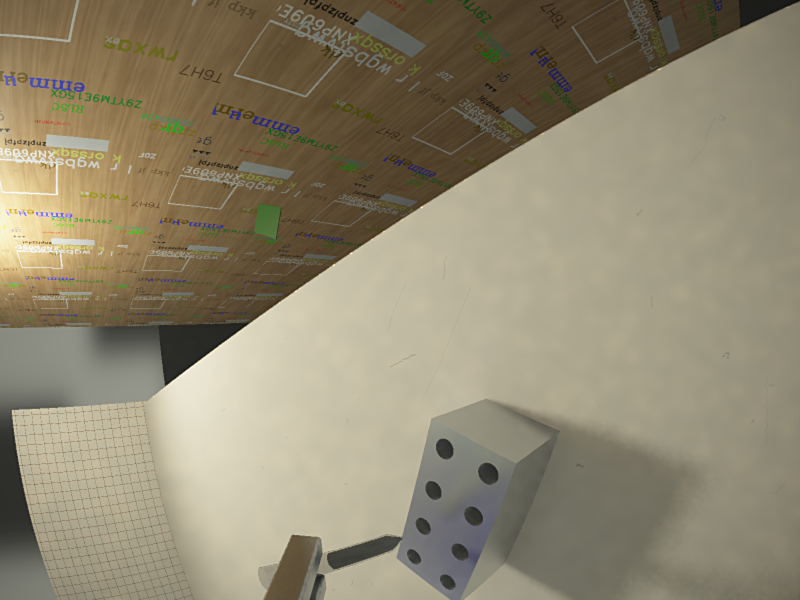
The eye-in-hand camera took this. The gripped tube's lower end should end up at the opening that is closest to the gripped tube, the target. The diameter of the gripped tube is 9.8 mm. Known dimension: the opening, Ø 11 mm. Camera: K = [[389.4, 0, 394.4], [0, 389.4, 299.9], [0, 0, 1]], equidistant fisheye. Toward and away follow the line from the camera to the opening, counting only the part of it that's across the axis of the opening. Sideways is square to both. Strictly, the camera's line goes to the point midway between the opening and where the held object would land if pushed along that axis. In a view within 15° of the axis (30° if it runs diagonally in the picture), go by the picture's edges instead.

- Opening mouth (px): x=423, y=526
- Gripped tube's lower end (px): x=401, y=538
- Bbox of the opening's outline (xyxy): [415, 517, 430, 535]
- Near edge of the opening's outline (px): x=428, y=523
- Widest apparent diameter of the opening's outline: 19 px
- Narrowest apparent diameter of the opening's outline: 13 px
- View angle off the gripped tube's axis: 48°
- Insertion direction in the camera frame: [0.71, 0.00, 0.71]
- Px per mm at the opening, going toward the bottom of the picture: 1.8
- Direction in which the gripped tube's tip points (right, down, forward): [0.71, 0.16, 0.69]
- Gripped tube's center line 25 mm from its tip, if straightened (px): x=364, y=557
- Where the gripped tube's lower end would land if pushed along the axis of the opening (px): x=422, y=526
